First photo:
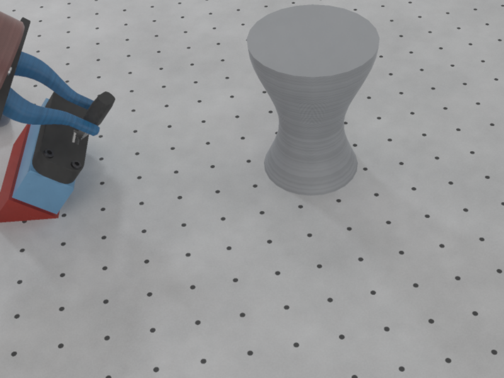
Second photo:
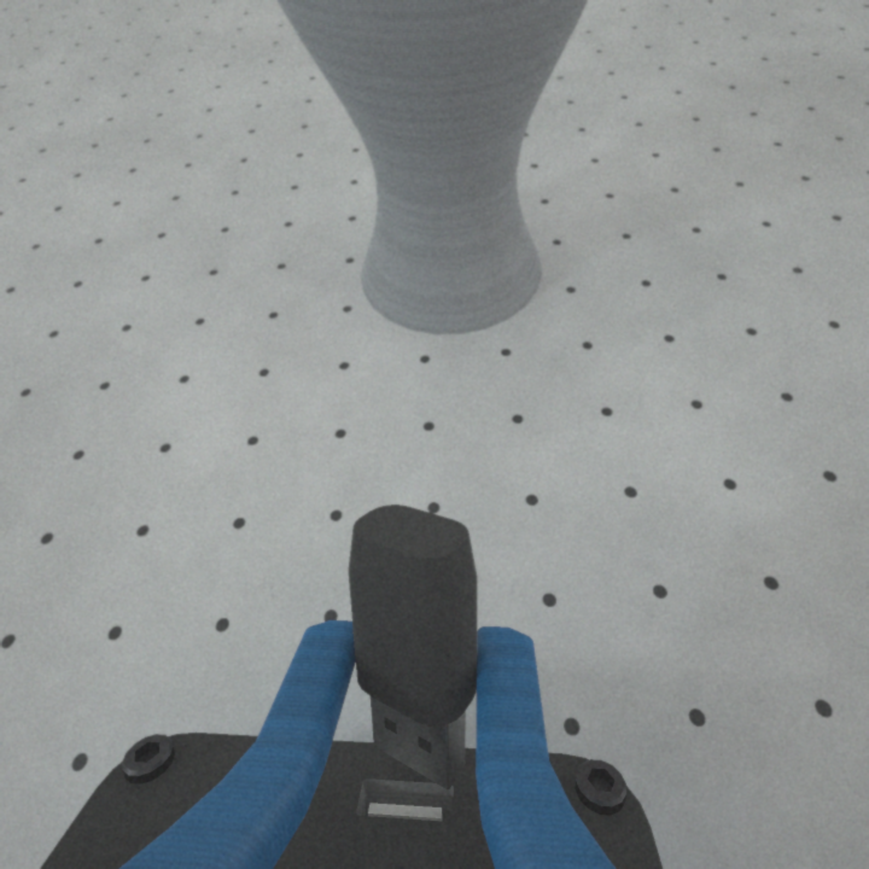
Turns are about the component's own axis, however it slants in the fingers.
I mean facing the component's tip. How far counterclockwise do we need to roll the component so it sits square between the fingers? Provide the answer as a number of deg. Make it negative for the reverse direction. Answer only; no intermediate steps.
-28

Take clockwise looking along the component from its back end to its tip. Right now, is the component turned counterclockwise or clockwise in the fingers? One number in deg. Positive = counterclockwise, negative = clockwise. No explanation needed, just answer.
-28

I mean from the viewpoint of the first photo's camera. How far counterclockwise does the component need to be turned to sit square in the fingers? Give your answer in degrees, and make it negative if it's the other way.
28

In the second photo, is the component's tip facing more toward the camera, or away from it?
Away

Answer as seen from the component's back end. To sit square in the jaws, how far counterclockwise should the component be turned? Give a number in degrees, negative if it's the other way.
28
